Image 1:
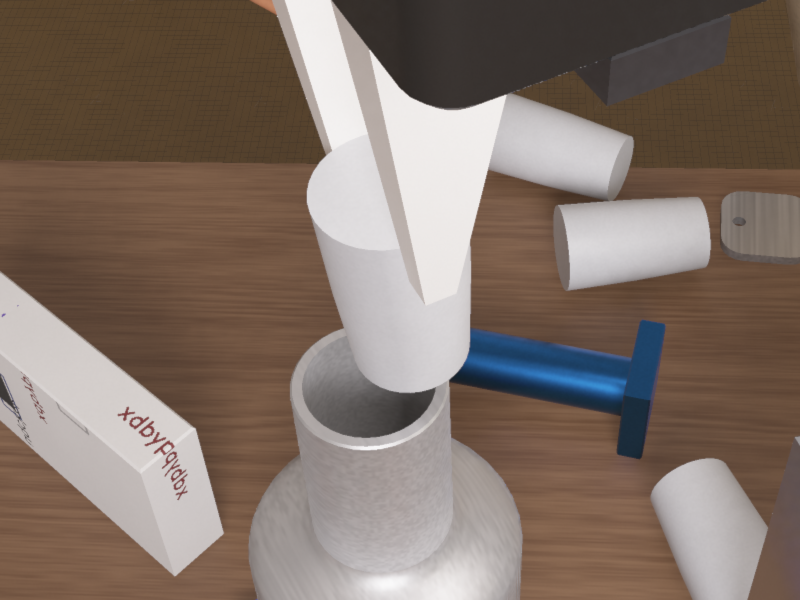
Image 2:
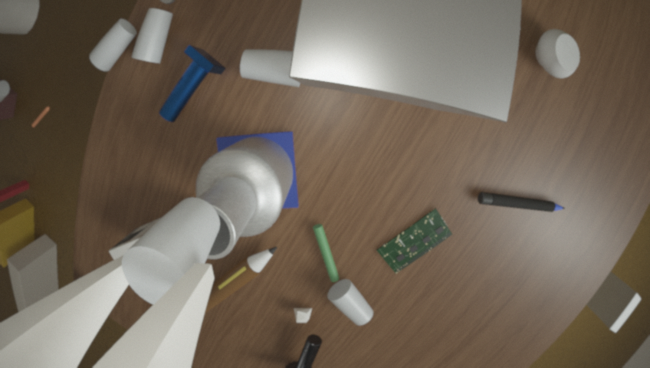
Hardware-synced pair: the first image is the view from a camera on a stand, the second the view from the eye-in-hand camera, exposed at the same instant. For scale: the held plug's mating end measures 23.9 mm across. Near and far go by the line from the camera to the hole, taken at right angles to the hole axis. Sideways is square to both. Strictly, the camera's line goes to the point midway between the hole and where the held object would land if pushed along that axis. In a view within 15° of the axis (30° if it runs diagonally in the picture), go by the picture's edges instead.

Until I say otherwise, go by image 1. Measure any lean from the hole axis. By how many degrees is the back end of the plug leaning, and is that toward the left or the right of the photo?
3°, toward the left.

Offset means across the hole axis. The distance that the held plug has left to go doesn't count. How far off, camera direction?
3.5 mm too far from the camera.

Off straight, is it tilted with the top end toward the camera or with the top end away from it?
Top toward

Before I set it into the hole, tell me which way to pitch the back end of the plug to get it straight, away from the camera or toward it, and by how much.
Away from the camera by 3°

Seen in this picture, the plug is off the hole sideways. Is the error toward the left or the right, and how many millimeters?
Toward the right, 8.2 mm
